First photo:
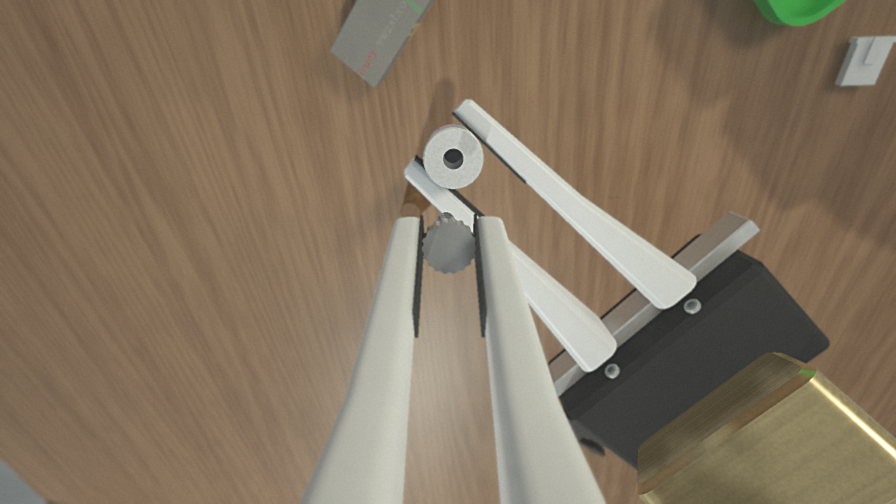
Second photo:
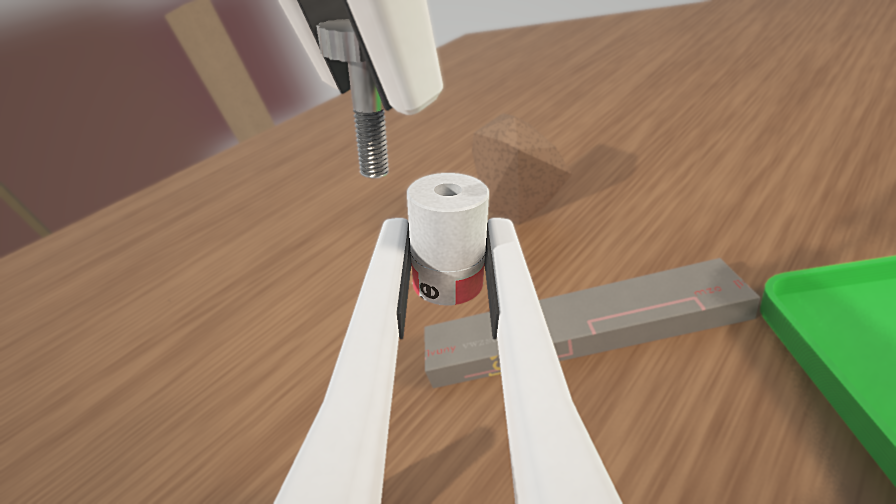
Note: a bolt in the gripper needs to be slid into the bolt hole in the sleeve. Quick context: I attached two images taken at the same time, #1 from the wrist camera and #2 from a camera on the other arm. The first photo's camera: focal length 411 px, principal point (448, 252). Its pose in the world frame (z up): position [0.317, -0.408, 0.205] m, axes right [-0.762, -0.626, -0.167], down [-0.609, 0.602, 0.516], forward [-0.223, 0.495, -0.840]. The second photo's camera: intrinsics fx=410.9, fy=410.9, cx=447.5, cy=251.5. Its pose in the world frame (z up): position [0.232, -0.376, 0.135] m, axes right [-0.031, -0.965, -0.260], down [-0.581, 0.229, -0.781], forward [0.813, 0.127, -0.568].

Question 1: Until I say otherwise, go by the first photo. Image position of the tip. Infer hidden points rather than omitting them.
(445, 220)
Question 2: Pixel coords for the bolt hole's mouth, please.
(453, 159)
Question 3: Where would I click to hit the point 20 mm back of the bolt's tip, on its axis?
(448, 244)
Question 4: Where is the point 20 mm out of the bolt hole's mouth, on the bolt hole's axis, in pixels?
(454, 170)
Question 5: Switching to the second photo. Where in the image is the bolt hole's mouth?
(447, 189)
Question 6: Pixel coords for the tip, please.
(374, 172)
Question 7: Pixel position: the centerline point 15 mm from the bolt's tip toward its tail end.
(366, 80)
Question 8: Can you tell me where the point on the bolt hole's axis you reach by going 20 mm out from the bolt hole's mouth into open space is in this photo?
(447, 84)
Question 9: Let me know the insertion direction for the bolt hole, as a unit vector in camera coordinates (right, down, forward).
[0.00, 0.81, 0.58]
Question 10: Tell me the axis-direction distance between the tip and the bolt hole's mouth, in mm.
8 mm
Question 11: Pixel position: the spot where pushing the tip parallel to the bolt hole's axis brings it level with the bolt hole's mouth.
(378, 211)
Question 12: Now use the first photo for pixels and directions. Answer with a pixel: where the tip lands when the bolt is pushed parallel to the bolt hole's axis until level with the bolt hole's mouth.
(445, 213)
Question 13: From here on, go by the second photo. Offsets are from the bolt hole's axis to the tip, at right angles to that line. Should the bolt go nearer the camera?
No
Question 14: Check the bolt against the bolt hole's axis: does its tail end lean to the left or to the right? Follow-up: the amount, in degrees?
right, 1°
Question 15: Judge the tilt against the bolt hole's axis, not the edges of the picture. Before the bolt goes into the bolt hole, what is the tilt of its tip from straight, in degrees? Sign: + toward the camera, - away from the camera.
-2°
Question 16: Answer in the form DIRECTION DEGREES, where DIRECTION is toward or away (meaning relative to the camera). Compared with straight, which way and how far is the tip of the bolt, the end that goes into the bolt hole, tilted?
away 2
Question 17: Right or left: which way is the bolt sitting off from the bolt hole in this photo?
left
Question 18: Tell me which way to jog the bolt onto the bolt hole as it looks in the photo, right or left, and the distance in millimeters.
Right, 13 millimeters
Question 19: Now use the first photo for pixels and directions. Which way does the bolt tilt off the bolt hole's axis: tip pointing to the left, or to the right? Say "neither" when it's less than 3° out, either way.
neither
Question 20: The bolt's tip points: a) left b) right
a
